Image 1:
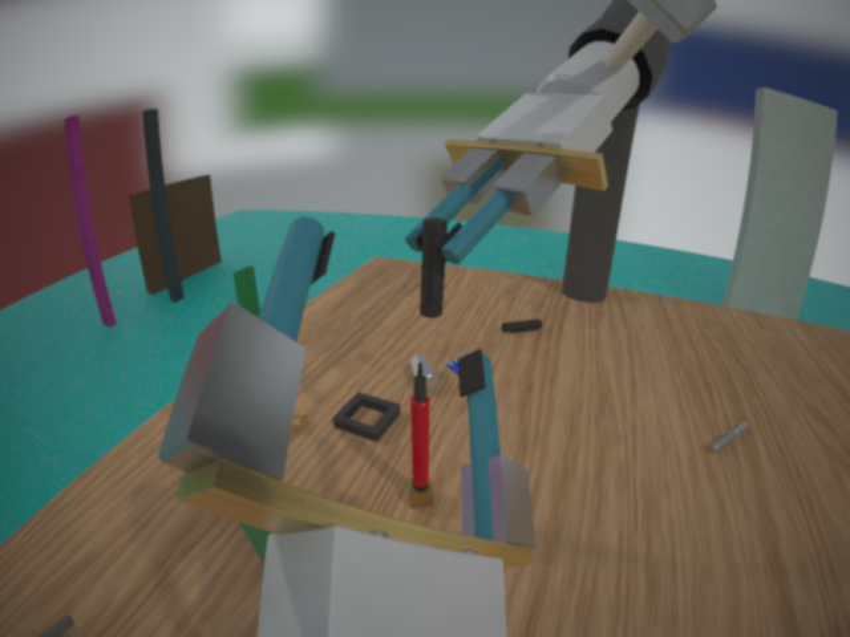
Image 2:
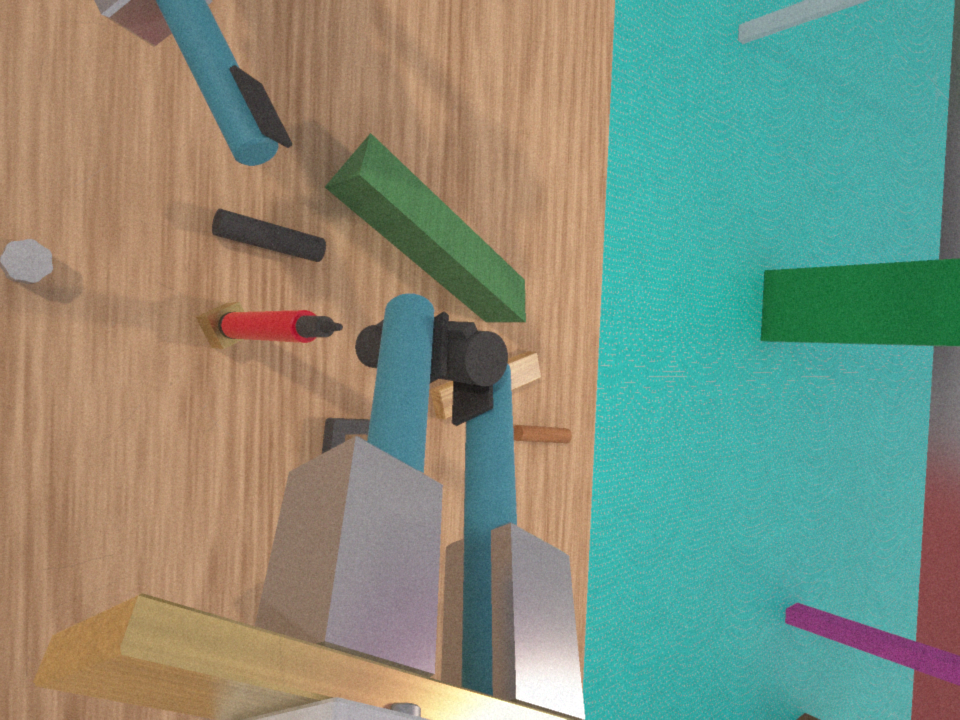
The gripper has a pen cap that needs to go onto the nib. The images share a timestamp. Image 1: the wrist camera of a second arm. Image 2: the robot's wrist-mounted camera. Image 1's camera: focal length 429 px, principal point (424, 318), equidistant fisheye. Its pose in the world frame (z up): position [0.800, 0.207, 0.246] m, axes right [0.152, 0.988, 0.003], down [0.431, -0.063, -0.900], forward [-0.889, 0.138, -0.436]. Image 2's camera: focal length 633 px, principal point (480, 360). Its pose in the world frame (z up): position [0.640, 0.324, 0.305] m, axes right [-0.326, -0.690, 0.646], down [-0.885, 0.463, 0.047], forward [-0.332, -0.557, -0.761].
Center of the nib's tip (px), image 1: (420, 363)
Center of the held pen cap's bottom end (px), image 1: (431, 313)
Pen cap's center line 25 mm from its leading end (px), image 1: (433, 269)
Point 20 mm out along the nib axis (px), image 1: (420, 332)
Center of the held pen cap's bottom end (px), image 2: (374, 346)
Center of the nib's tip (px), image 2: (339, 327)
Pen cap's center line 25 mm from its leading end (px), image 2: (422, 351)
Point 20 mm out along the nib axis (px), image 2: (371, 327)
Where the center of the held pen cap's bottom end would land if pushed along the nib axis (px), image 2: (326, 343)
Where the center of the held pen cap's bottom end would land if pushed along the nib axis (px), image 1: (430, 360)
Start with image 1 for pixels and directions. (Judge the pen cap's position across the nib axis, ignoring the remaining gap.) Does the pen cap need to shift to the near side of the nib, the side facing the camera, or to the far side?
near
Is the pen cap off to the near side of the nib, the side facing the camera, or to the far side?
far
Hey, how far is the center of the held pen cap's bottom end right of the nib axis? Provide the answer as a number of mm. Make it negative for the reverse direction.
5.9
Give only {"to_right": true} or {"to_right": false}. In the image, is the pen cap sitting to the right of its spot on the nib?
{"to_right": true}
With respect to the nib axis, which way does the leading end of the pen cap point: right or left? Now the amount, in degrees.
2° left
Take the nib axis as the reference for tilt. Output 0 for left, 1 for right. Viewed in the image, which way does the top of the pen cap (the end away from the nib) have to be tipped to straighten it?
0
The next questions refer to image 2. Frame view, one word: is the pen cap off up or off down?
down
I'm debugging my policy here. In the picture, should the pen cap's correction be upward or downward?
Upward
